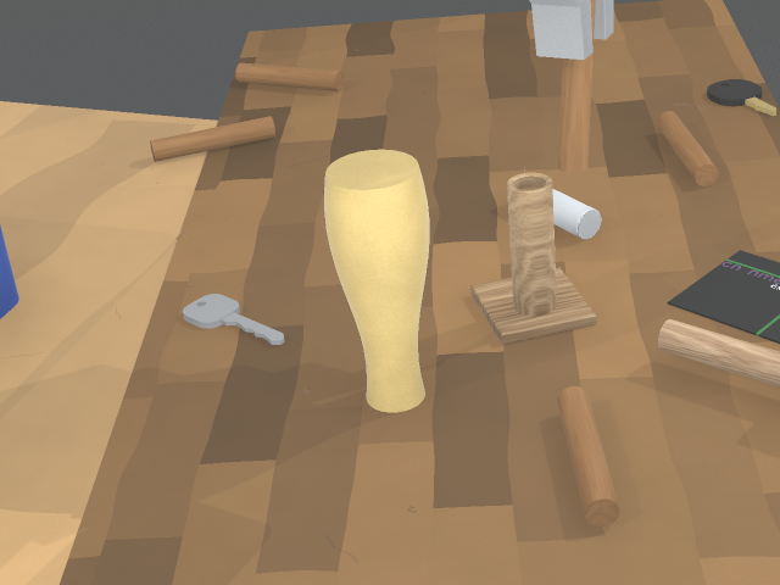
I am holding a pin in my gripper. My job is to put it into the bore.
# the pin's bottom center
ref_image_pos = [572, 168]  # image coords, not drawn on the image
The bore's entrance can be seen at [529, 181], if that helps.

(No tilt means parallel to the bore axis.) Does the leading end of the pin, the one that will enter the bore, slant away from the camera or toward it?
toward
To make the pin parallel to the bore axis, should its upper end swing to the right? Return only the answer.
No
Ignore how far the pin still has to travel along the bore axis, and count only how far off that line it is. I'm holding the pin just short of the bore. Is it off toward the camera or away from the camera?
It's off away from the camera.
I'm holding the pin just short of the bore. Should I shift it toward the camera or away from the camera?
I should shift it toward the camera.
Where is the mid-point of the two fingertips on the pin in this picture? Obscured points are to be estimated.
[575, 43]
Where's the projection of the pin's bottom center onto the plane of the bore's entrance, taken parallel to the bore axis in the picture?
[573, 177]
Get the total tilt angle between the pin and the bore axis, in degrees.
9.2
